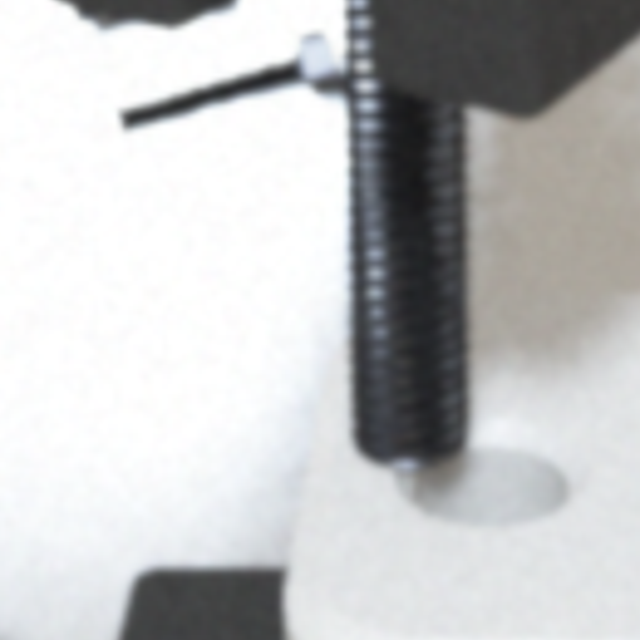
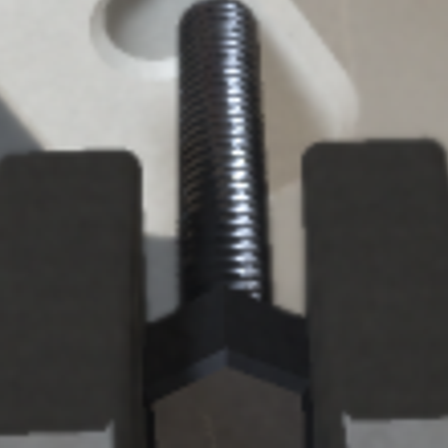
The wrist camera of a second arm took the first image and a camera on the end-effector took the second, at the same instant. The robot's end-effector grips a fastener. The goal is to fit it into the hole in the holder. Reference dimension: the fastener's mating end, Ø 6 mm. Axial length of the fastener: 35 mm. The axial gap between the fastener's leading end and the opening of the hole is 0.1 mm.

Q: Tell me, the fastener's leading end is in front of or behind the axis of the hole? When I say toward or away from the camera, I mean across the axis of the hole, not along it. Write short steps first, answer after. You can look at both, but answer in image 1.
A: Image 1: tip at [410, 440], hole at [490, 470]
Image 2: tip at [218, 27], hole at [154, 28]
Let g be the gap along the axis, d the offset away from image 1's camera, and s the offset to the right in image 1
s ≈ -3.8 mm
In image 1 it looks 1.4 mm out along the axis: 0.85 g + 0.53 d + 0.01 s = 1.4
In image 2 it looks 4.6 mm across the axis (right is positive): 0.59 d - 0.8 s = 4.6
Solving: g = 0.0 mm, d = 2.6 mm
So: behind
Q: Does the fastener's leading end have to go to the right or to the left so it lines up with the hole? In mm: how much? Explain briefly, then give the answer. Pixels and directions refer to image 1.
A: Tip at [410, 440], hole at [490, 470]
Gap along the axis ≈ 0.1 mm
Pushed straight in, it lands at [410, 443]
Its miss has a component of 79.8 px to the left
Scale that way ≈ 20.92 px/mm
Offset = 79.8 / 20.92 = 3.8 mm
So: 3.8 mm right
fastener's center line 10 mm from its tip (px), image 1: [407, 252]
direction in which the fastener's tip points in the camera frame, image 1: [0.00, 0.97, 0.26]
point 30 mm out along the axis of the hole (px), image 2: [147, 364]
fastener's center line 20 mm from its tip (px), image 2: [223, 234]
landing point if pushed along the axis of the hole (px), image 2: [218, 26]
